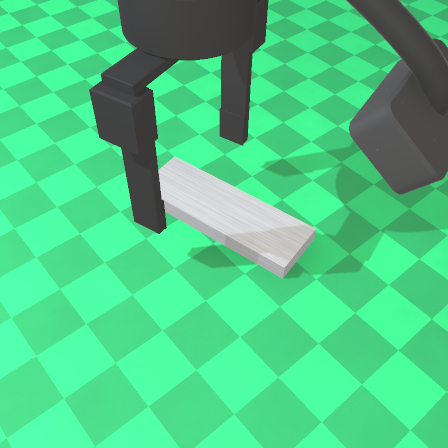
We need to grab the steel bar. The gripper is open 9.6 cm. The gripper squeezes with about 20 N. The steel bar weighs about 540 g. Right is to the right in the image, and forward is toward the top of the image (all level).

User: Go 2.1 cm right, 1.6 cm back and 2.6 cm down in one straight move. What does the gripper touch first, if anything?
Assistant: Nothing
